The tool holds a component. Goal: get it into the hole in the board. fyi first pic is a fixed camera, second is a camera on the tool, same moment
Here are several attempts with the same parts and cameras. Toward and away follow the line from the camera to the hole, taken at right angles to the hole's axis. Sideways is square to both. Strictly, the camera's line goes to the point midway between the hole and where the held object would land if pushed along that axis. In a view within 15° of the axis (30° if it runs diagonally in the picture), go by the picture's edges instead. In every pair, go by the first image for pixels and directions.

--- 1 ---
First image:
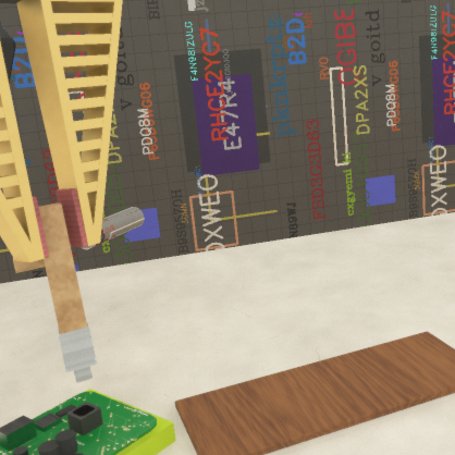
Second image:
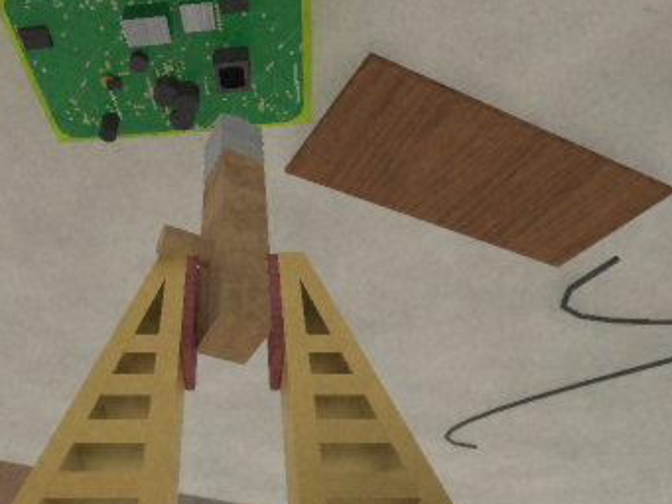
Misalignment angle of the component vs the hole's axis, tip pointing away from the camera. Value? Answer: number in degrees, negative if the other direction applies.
-7
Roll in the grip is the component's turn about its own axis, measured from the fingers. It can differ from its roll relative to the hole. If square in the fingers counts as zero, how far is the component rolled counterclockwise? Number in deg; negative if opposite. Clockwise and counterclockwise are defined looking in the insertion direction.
-23
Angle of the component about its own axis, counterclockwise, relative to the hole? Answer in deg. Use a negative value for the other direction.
-30
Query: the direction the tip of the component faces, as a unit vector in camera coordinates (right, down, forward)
[0.16, 0.98, 0.14]

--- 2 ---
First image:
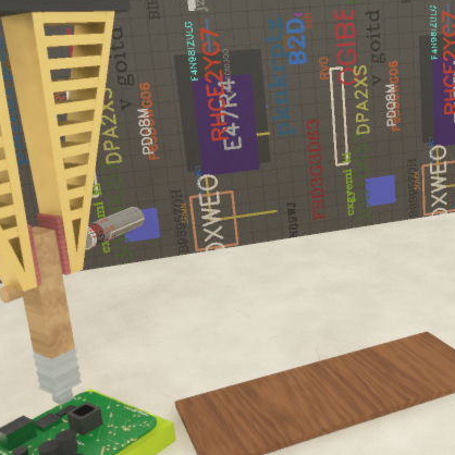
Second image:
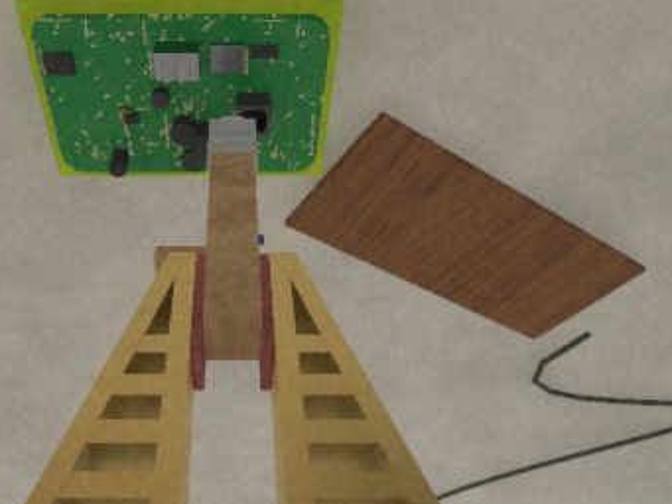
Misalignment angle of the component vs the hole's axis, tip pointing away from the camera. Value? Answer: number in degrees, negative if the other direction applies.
0
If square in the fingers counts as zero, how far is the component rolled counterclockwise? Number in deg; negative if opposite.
0
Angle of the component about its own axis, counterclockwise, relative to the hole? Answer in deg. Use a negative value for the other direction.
0
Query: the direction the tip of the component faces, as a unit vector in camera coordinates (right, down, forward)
[0.07, 0.97, 0.24]

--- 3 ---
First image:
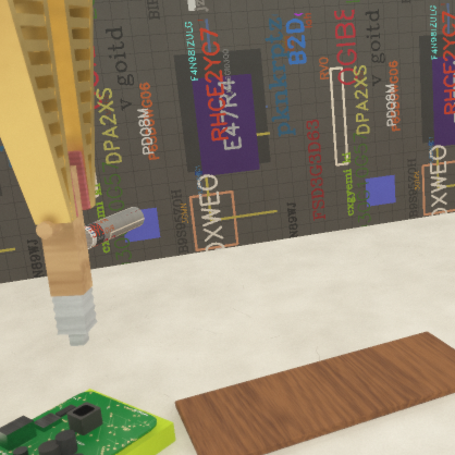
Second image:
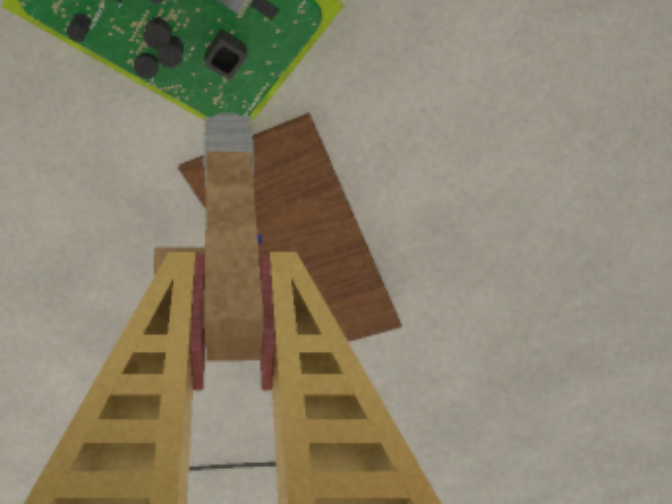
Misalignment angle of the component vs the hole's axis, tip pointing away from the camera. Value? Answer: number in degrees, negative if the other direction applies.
-1
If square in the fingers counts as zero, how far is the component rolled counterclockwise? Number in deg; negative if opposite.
0
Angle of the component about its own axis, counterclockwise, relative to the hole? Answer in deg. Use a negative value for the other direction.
+34
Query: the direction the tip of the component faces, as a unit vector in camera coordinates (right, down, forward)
[0.06, 0.97, 0.22]

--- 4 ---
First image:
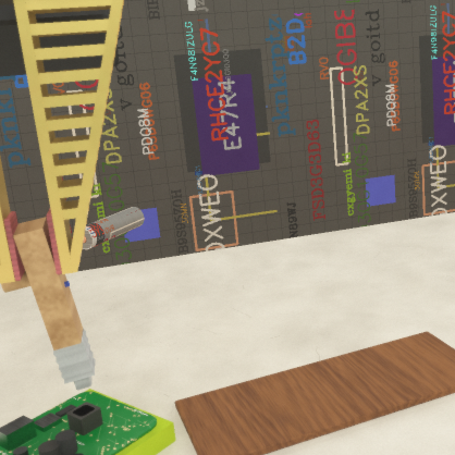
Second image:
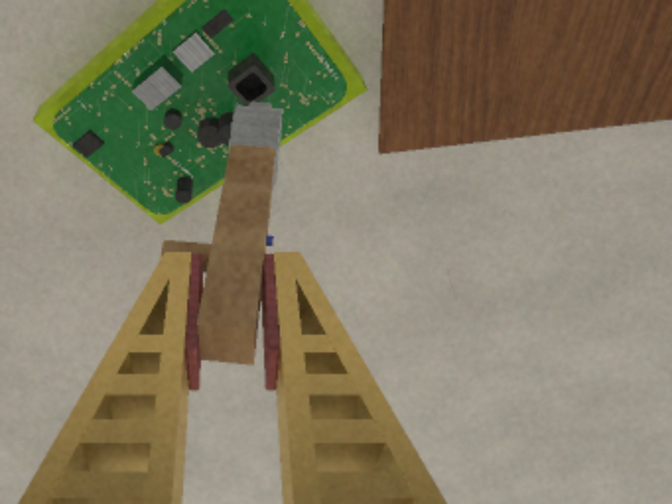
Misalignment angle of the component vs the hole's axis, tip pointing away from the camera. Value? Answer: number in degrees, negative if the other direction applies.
+4
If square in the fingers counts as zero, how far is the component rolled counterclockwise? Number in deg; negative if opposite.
0
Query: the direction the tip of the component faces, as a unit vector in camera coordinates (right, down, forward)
[0.17, 0.92, 0.35]
